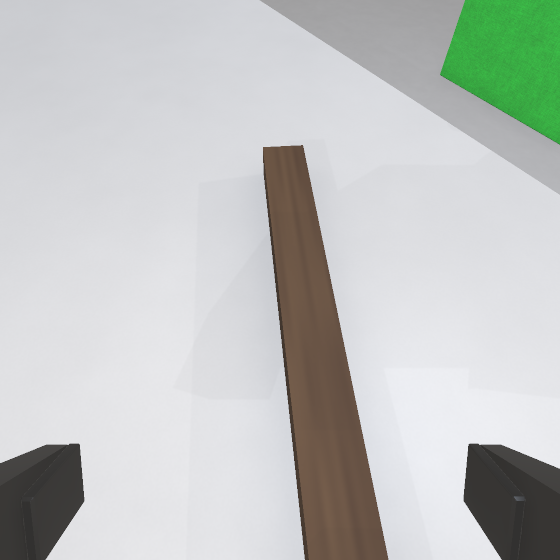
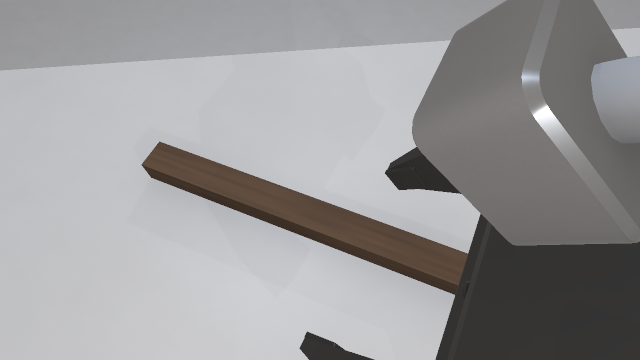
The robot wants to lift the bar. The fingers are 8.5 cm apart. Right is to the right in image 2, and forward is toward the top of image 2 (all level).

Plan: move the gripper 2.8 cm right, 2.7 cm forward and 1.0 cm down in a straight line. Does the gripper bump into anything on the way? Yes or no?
No
